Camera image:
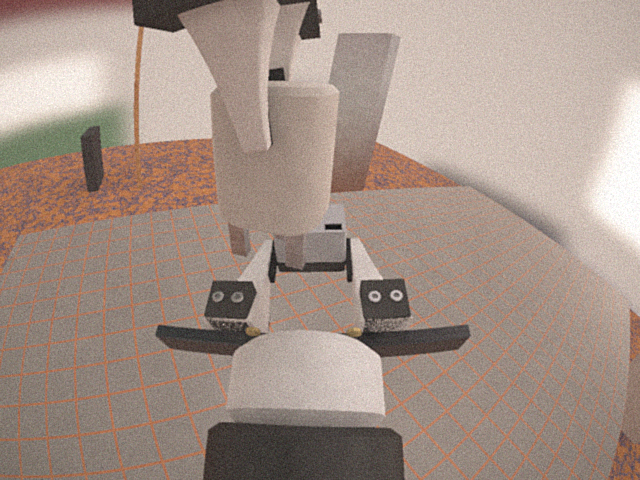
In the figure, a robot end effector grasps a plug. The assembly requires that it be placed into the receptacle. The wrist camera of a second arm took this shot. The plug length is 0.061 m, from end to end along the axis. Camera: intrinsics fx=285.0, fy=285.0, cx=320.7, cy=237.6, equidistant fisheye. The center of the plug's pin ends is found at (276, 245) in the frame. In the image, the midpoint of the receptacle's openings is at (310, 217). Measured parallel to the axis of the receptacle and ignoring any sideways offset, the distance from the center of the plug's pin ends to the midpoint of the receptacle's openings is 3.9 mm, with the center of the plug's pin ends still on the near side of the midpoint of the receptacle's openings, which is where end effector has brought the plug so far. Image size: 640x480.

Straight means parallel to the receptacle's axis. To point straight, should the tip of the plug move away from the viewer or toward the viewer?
toward

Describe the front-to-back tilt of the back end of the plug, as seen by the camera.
Leaning toward the camera

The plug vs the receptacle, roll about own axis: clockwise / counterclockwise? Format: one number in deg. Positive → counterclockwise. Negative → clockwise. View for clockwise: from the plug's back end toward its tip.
-12.5

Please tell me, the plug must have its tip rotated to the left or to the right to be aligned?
To the right.

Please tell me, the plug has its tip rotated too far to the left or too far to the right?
Too far to the left.

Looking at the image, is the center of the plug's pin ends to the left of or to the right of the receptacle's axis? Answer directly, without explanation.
Left

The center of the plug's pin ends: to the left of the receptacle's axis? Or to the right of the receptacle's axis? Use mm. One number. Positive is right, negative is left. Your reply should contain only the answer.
-16.0

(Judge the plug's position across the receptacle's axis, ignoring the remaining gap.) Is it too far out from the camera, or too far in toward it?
Too far in toward the camera, 27.8 mm.
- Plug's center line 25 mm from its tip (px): (275, 187)
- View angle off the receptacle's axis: 62.0°
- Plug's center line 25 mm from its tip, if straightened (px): (268, 186)
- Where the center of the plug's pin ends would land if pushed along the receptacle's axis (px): (277, 253)
